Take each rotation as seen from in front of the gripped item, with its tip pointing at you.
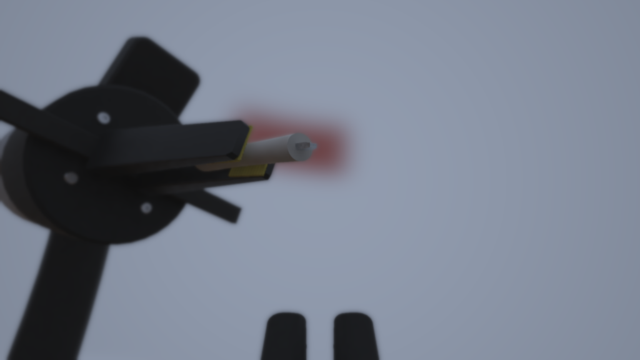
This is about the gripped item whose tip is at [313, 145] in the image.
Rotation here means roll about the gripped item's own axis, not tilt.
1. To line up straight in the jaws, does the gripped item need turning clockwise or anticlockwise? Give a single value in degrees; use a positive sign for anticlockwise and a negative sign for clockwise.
-25
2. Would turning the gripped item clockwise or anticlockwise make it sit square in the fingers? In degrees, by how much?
clockwise, 25 deg
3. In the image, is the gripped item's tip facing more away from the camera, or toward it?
toward
